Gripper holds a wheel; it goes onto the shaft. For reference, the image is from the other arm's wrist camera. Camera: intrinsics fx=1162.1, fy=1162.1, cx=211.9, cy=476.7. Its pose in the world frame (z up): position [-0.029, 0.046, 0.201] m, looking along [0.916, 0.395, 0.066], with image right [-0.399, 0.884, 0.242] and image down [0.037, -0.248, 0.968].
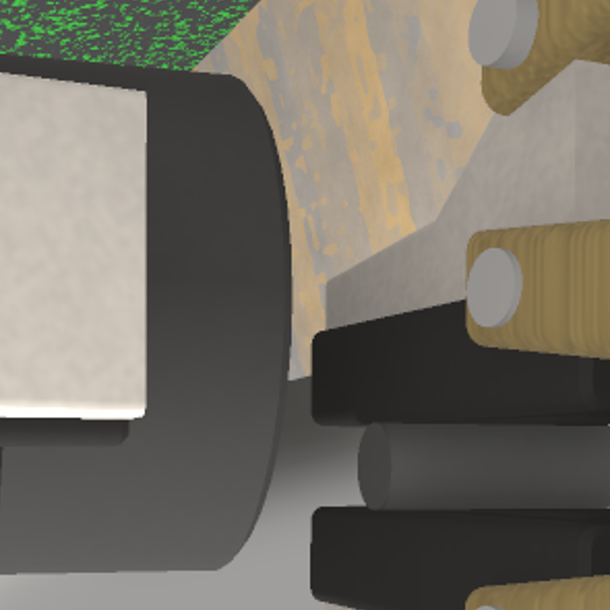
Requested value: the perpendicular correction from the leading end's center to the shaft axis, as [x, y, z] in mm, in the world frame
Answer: [-11.9, -4.7, 10.8]
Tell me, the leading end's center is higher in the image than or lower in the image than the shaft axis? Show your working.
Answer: Leading end at (218,329), shaft at (373,466)
Gap along the axis ≈ 8.4 mm
Pushed straight on, it lands at (315,332)
Its miss has a component of 131.9 px up in the image
Scale that way ≈ 12.87 px/mm
Offset = 131.9 / 12.87 = 10.2 mm
So: higher
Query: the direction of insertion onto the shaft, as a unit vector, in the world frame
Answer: [-0.15, 0.96, 0.25]
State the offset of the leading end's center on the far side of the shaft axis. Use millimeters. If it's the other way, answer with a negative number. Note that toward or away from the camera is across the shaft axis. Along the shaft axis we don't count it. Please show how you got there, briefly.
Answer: Leading end at (218,329), shaft at (373,466)
Gap along the axis ≈ 8.4 mm
Pushed straight on, it lands at (315,332)
Its miss has a component of 62.0 px away from the camera
Scale that way ≈ 4.67 px/mm
Offset = 62.0 / 4.67 = 13.3 mm
So: +13.3
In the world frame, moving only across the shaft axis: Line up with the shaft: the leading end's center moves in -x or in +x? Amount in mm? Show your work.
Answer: Move down in the image ≈ 10.2 mm, along [0.11, -0.24, 0.97]
Move away from the camera ≈ -13.3 mm, along [0.98, 0.17, -0.07]
x: 10.2 × 0.11 + -13.3 × 0.98 = -11.9 mm
So: -x, 11.9 mm
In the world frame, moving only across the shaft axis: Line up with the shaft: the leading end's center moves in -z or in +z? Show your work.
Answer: Move down in the image ≈ 10.2 mm, along [0.11, -0.24, 0.97]
Move away from the camera ≈ -13.3 mm, along [0.98, 0.17, -0.07]
z: 10.2 × 0.97 + -13.3 × -0.07 = 10.8 mm
So: +z
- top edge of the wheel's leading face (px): (222,84)
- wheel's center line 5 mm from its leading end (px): (157,327)
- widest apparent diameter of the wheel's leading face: 493 px
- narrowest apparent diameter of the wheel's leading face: 129 px
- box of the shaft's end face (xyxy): [357, 423, 391, 509]
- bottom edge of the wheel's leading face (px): (213,567)
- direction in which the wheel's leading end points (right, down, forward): [0.97, 0.00, 0.26]
